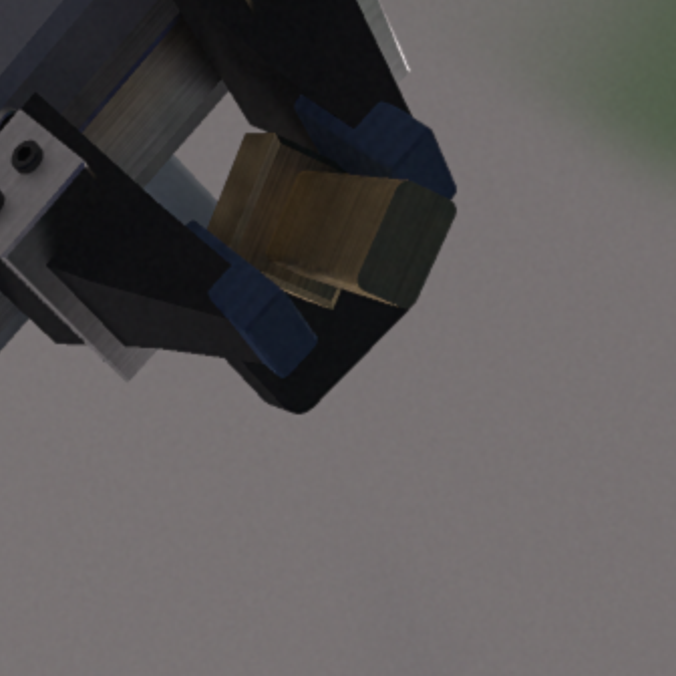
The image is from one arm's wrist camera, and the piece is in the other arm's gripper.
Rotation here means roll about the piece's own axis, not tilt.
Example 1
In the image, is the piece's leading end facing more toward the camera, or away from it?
toward
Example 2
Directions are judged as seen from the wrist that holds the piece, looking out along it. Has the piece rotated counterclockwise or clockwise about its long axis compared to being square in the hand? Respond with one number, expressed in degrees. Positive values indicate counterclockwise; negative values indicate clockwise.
-22
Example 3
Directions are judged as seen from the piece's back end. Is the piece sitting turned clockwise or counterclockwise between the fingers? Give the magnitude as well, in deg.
22° clockwise
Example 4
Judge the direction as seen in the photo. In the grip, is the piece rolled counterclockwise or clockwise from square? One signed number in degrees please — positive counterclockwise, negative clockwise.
22
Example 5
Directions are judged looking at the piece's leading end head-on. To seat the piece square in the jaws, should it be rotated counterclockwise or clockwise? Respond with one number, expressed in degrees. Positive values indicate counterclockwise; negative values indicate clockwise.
-22
